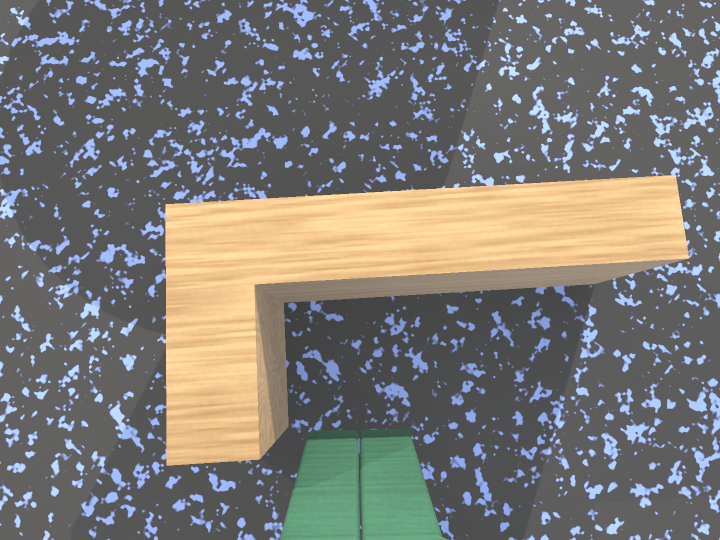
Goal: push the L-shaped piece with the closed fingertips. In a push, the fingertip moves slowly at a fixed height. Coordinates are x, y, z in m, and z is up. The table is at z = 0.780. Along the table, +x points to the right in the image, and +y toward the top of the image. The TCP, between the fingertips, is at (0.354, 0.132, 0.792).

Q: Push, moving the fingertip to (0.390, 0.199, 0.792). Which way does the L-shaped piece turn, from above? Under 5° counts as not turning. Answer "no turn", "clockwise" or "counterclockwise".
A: counterclockwise

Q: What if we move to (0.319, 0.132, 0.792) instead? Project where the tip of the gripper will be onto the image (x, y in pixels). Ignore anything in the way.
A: (184, 473)
